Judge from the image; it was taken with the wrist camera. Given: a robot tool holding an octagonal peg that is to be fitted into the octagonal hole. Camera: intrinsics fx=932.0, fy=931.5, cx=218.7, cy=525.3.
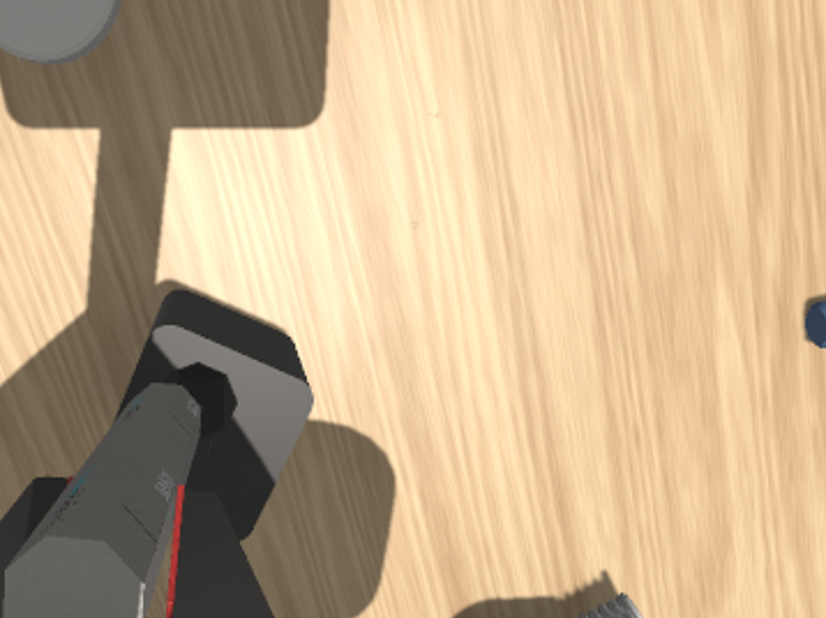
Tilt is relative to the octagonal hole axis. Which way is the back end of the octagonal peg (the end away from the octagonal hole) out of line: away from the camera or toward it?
Toward it

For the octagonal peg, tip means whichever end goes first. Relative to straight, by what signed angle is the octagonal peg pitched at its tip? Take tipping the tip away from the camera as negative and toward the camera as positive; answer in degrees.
-4°

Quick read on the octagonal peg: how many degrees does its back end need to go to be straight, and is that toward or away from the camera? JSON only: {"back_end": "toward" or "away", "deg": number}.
{"back_end": "away", "deg": 4}

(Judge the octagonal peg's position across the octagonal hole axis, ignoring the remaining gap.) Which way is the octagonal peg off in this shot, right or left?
It's off to the left.

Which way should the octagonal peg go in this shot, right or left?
It should go right.

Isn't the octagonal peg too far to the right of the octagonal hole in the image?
No

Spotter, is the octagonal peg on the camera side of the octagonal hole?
No

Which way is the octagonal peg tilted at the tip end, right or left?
Right
